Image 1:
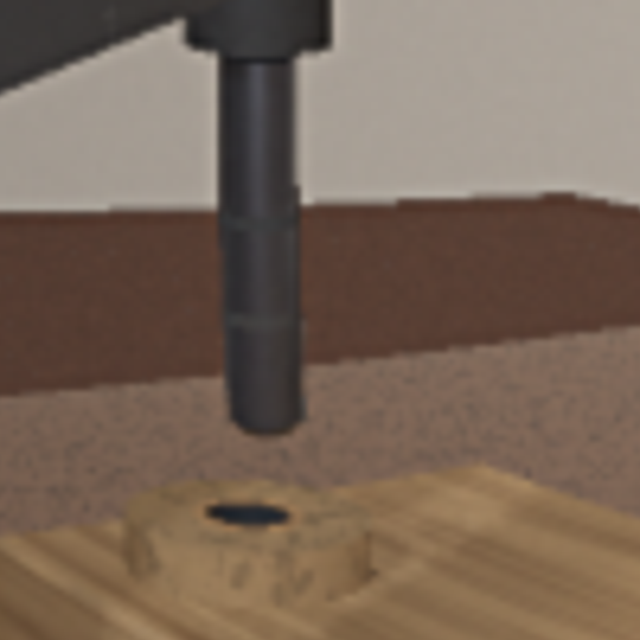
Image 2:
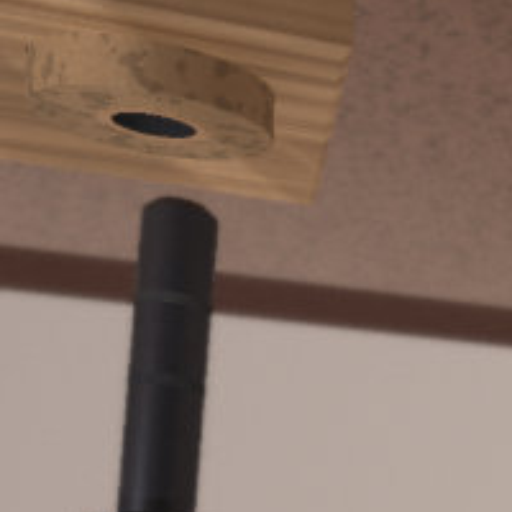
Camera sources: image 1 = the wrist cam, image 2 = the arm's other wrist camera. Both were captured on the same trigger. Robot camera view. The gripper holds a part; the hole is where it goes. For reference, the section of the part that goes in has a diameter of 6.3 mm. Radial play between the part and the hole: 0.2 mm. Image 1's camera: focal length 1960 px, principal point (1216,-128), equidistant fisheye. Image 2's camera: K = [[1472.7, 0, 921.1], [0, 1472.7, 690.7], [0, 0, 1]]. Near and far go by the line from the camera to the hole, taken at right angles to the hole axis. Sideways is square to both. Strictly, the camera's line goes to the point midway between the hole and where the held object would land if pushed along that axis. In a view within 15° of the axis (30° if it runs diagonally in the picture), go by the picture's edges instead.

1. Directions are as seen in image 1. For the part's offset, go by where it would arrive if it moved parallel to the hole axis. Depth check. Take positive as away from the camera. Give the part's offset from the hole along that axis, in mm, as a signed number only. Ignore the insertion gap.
+3.7
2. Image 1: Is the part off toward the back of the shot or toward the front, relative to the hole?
Toward the back
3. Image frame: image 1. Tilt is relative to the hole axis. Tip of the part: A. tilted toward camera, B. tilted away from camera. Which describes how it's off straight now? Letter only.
B
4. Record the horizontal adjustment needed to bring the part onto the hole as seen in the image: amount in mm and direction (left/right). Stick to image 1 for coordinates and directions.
1.5 mm left
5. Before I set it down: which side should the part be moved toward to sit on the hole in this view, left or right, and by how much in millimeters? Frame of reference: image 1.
Left, 1.5 millimeters
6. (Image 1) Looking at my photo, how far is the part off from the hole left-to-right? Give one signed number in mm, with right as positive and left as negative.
+1.5 mm
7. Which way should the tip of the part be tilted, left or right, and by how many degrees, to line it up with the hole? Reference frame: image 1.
Left, 3 degrees
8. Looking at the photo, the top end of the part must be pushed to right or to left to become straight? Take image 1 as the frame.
right
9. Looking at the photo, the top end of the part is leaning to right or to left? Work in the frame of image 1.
left
